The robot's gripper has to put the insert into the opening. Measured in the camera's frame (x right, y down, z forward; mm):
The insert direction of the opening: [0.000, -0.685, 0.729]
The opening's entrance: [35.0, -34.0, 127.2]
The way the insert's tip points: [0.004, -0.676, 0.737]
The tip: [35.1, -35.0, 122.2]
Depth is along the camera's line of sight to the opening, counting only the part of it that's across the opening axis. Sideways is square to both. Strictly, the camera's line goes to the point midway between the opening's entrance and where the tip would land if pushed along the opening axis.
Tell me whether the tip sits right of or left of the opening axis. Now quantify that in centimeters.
0.22 cm right
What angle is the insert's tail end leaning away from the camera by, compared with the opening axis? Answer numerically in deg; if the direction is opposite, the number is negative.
-1
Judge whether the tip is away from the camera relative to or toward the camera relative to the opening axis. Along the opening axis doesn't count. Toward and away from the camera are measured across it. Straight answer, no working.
toward
